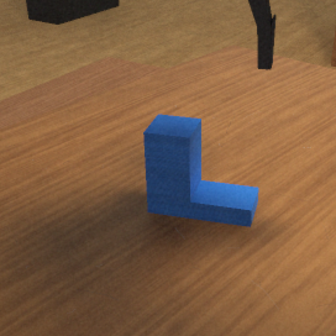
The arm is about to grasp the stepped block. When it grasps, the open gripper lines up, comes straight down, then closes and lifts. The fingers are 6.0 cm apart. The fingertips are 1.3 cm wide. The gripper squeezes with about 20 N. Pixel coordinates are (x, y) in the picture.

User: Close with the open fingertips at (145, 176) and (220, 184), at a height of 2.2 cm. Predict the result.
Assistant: It's held firmly, and lifts cleanly.
